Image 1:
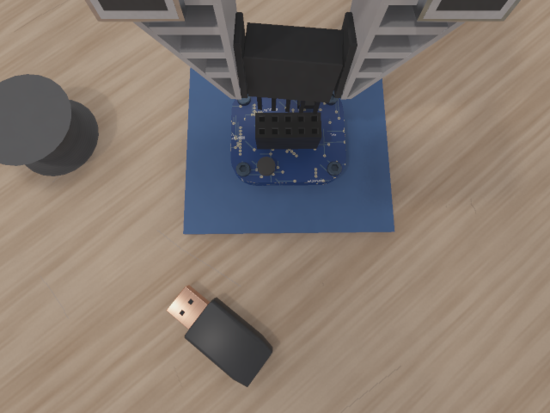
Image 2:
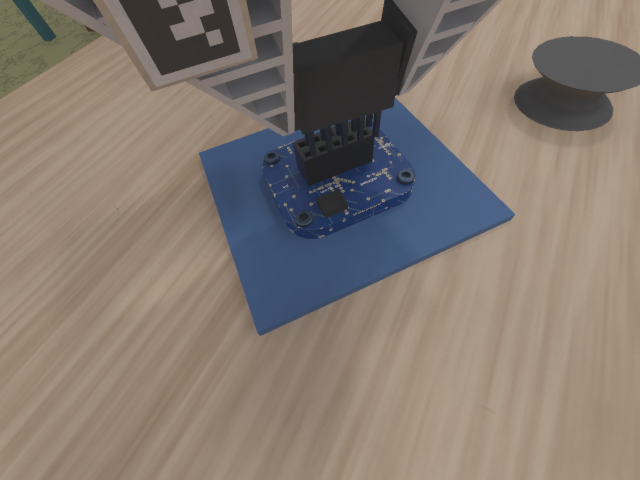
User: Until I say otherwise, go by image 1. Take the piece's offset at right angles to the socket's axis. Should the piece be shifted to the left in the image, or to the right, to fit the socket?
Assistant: It should be shifted to the right.
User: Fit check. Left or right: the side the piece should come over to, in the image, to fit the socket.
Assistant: Right
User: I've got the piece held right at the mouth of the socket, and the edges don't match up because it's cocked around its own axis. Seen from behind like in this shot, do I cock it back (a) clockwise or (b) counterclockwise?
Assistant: b
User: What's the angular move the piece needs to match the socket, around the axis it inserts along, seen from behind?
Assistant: 5 degrees counterclockwise
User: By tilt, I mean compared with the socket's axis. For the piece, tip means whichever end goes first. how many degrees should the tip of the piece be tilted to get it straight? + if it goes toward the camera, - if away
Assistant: -2°
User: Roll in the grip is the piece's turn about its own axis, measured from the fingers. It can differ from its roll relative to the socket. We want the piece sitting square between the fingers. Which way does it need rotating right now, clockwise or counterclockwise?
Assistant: It needs rotating counterclockwise, by 5°.
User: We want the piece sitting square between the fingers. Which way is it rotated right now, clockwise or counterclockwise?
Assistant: Right now it's rotated clockwise, by 5°.
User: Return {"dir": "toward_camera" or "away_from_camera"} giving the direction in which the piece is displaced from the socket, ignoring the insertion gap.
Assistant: {"dir": "away_from_camera"}
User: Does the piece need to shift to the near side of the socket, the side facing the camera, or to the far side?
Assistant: near
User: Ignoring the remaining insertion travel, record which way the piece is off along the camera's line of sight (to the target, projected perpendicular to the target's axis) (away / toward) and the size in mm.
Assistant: Away, 6.3 mm
